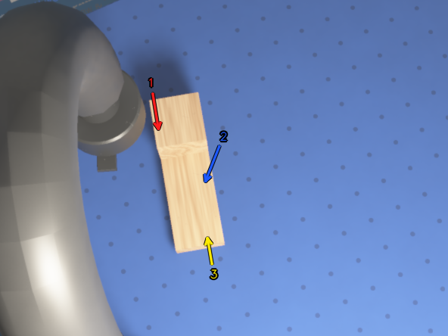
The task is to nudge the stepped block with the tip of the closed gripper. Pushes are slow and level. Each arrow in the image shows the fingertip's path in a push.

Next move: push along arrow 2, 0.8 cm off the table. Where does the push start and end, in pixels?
From (219, 146) to (205, 181)

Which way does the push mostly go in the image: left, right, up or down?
down

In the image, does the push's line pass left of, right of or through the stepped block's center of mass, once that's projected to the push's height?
Right of it

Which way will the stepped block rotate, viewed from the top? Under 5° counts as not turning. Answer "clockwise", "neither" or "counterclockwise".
clockwise
